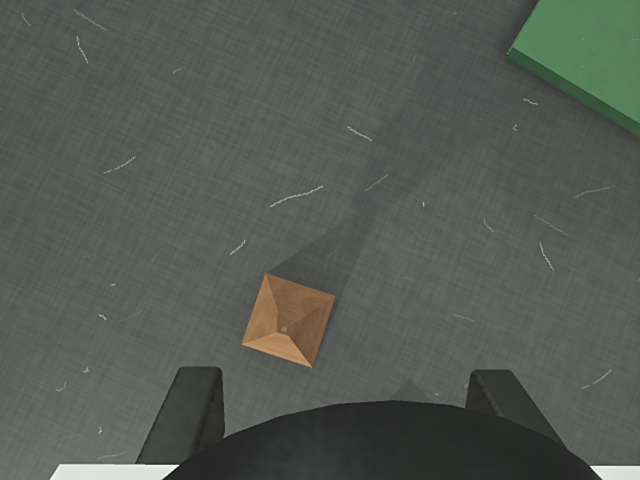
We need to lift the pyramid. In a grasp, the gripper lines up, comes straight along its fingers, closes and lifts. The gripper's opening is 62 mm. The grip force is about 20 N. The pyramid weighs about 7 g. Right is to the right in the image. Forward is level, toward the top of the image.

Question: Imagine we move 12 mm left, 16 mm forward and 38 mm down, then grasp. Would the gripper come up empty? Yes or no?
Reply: No

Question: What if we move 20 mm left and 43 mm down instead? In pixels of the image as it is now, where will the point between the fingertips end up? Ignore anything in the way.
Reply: [278, 368]

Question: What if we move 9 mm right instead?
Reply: [381, 397]

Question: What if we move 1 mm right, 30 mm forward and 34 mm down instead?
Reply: [337, 282]

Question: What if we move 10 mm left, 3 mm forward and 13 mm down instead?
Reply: [308, 377]

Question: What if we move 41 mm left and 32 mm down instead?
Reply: [212, 375]
